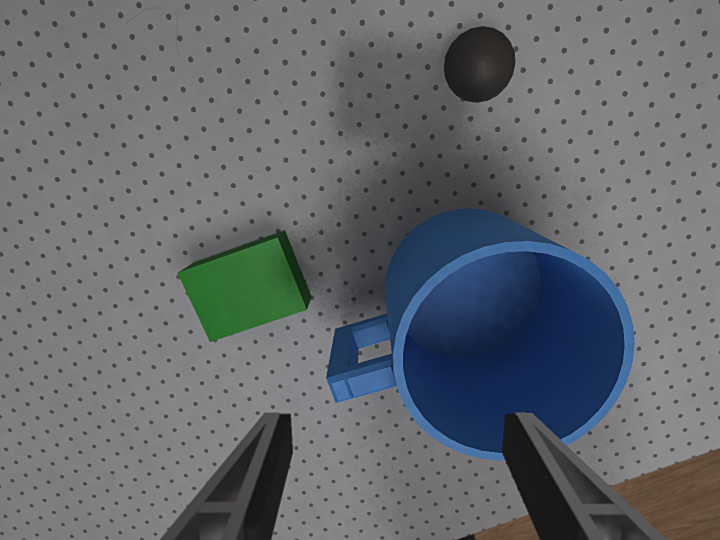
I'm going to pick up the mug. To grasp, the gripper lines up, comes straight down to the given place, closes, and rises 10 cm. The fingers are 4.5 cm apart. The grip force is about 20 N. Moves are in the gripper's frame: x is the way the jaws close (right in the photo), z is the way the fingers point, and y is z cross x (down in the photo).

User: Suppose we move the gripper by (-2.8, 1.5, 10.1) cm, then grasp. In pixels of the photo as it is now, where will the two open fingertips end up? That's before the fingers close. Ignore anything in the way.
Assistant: (267, 323) and (369, 322)

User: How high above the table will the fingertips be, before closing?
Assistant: 5.0 cm

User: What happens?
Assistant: A finger hits the mug on the way in.

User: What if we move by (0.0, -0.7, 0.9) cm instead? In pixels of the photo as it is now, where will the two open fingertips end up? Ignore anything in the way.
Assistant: (297, 380) and (493, 380)

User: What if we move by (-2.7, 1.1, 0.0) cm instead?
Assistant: (174, 477) and (376, 477)

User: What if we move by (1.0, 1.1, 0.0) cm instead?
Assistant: (339, 475) and (544, 475)
